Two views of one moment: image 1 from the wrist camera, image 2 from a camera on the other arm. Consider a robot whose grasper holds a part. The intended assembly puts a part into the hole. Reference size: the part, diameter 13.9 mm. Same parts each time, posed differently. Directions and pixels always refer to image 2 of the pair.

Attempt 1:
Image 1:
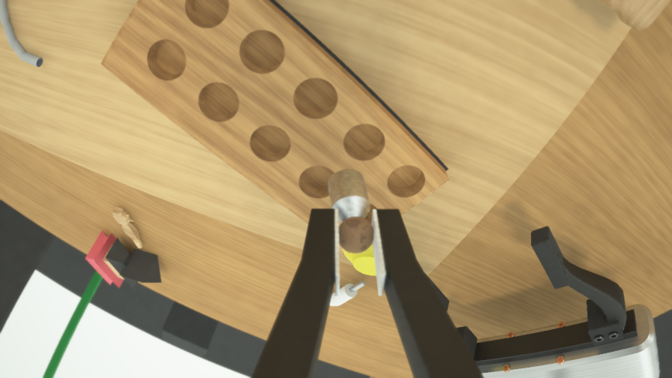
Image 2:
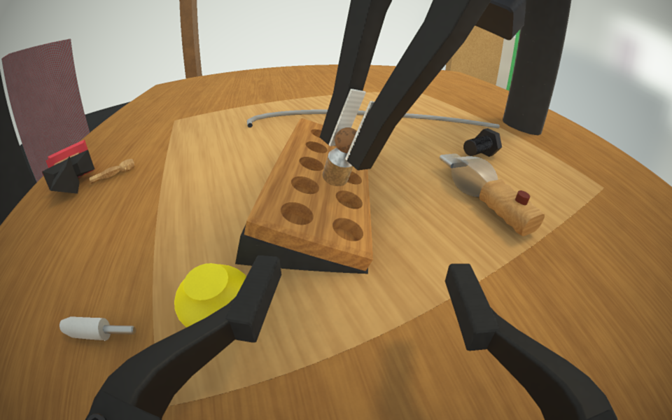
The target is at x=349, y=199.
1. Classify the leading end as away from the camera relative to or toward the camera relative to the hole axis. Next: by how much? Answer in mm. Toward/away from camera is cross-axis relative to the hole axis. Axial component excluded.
4 mm toward
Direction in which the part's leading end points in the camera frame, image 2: [-0.26, 0.63, 0.73]

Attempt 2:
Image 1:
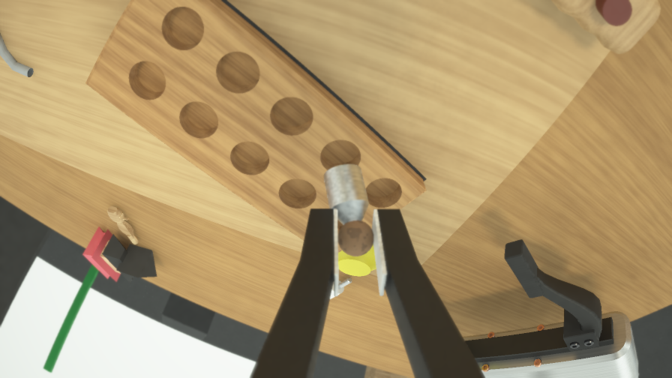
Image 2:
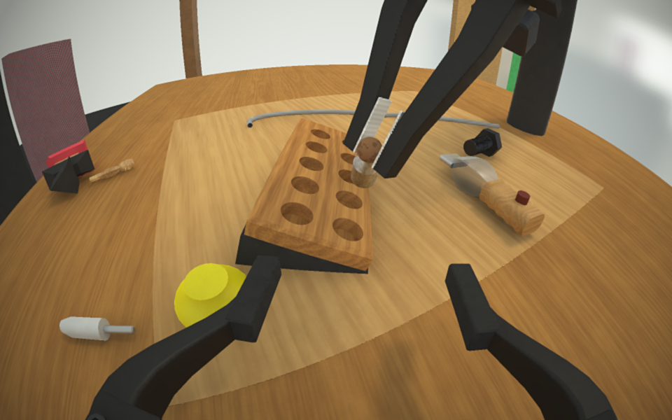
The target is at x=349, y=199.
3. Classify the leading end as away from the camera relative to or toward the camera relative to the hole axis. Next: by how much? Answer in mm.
3 mm away
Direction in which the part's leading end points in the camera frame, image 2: [-0.06, 0.43, 0.90]

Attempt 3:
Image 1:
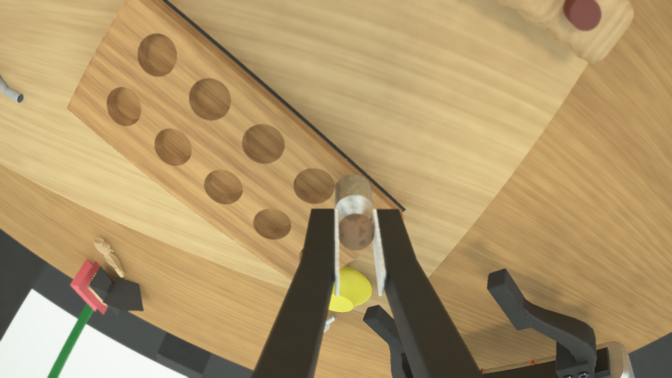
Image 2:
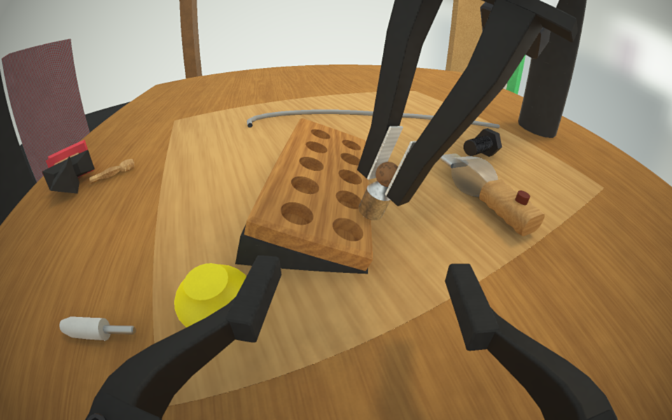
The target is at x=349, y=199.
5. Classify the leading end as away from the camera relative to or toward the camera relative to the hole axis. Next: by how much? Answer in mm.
7 mm toward
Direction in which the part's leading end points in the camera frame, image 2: [-0.30, 0.74, 0.60]

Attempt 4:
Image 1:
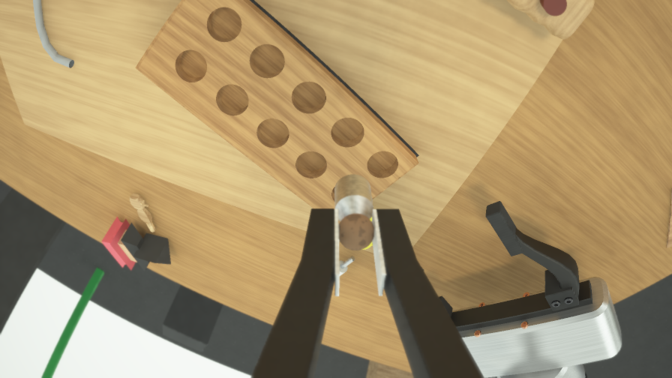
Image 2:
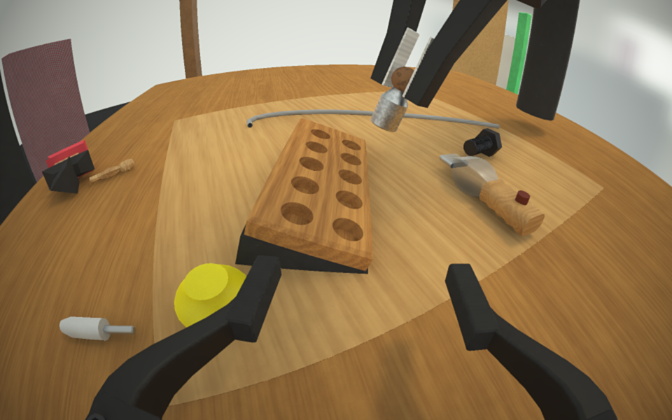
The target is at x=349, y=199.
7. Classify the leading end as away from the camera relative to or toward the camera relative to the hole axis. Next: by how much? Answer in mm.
1 mm toward
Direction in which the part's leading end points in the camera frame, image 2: [-0.35, 0.75, 0.56]

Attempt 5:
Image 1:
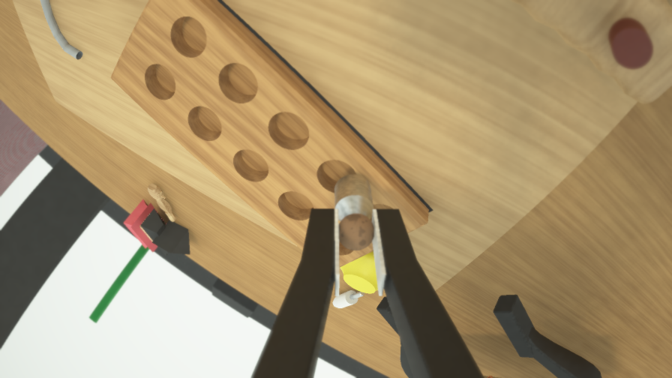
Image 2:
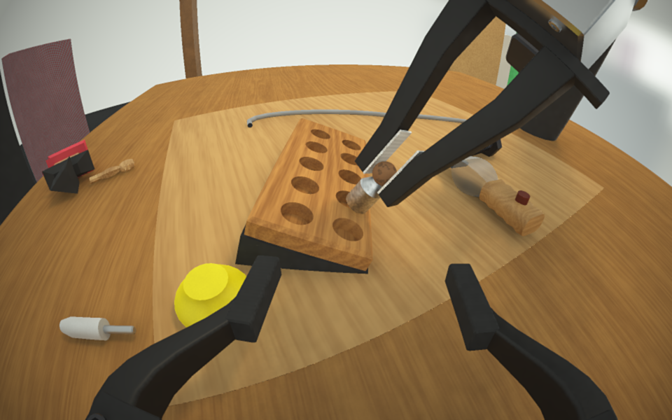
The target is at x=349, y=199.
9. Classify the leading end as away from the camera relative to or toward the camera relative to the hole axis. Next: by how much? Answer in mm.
6 mm toward
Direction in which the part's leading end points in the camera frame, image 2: [-0.54, 0.59, 0.61]
